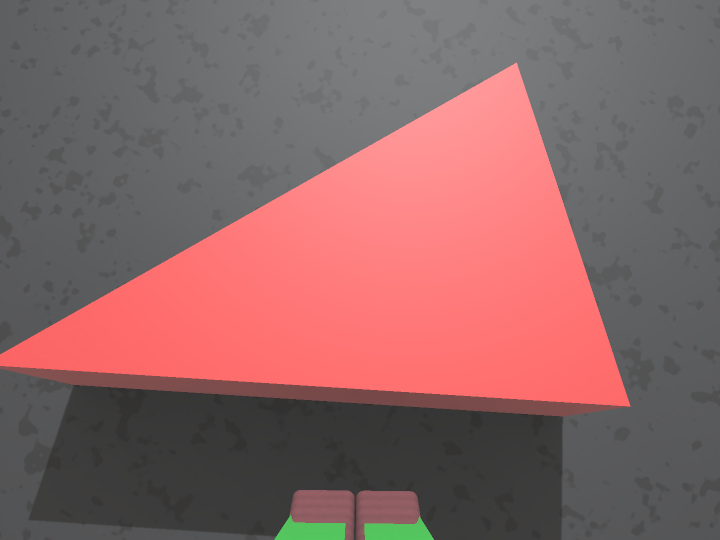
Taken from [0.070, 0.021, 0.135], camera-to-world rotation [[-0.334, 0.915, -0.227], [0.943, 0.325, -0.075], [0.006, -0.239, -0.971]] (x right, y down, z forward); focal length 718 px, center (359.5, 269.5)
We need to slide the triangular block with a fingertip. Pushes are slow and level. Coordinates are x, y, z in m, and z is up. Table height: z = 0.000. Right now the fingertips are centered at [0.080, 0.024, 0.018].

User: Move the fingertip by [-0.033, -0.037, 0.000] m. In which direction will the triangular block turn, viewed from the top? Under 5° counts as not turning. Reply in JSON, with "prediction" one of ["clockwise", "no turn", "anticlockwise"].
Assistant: {"prediction": "clockwise"}

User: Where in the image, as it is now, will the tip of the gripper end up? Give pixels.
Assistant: [216, 244]

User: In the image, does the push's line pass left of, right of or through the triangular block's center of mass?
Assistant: Left of it
